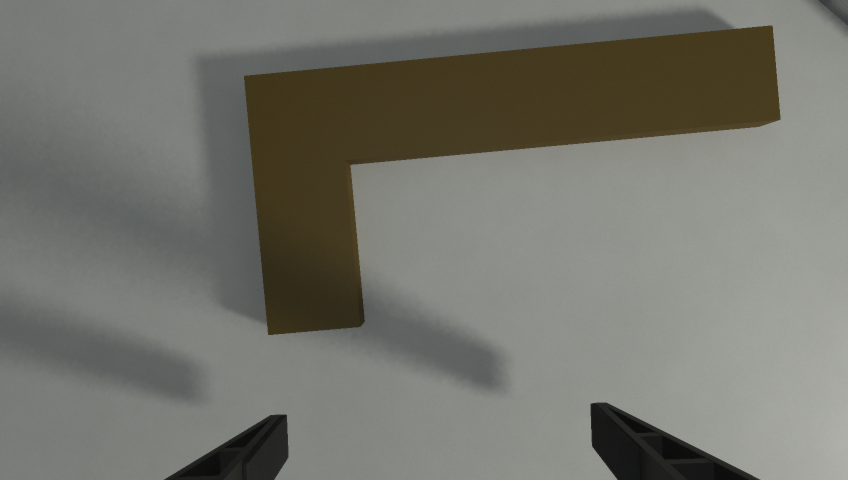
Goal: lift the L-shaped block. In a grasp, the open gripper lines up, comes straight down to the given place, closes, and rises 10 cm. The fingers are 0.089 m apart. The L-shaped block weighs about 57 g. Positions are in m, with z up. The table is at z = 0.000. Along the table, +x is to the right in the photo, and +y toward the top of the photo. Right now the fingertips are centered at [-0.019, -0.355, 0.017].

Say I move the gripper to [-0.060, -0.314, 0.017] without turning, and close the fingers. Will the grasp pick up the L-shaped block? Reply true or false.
false
